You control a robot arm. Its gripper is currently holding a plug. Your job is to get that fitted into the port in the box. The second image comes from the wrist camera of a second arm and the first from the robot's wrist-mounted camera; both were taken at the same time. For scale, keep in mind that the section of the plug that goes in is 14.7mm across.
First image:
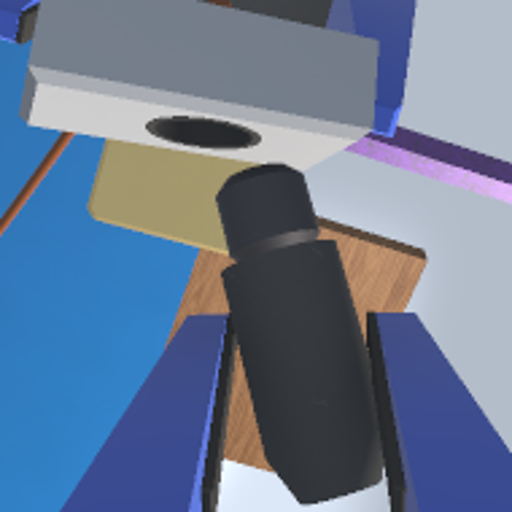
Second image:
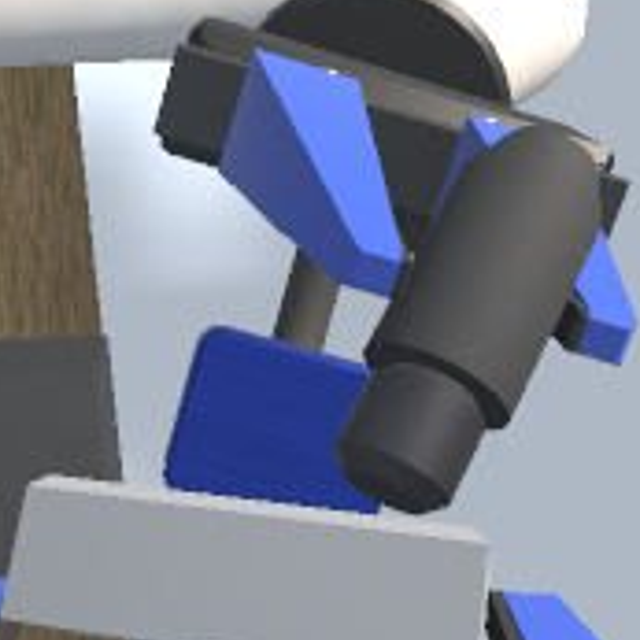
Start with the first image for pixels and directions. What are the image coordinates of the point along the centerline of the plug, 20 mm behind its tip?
(288, 296)

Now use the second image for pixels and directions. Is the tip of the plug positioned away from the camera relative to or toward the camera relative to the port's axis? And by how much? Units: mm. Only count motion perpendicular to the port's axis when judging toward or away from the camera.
6 mm toward

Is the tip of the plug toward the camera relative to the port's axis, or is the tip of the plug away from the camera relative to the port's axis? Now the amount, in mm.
6 mm toward

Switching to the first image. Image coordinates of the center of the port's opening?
(203, 133)

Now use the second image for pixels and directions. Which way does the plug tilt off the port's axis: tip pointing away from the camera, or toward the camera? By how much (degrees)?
6 deg toward

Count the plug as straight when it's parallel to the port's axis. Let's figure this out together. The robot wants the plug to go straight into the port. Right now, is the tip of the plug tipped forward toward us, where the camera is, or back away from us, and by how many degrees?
Forward toward us, 6 degrees.

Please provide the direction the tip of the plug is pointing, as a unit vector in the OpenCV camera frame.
[-0.47, 0.81, -0.35]

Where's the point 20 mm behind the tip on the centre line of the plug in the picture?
(456, 344)

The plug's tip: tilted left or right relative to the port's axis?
left

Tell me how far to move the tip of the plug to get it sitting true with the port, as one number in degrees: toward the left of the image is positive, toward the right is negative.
-20°

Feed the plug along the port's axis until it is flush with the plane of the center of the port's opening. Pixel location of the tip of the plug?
(378, 526)

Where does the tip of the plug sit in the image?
(382, 491)

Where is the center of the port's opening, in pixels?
(293, 521)

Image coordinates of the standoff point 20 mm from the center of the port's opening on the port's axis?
(316, 357)

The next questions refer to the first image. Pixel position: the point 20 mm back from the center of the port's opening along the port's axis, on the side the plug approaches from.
(187, 264)

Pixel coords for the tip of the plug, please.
(256, 174)

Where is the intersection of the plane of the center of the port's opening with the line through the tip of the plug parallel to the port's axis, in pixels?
(258, 151)

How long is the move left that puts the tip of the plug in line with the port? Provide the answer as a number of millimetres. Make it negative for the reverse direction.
9

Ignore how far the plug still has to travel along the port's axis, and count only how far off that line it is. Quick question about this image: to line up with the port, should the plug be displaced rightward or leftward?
It should be displaced leftward.

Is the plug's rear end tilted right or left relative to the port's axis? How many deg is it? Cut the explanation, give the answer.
20 deg right

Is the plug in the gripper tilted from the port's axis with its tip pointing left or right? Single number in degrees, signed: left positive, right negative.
20
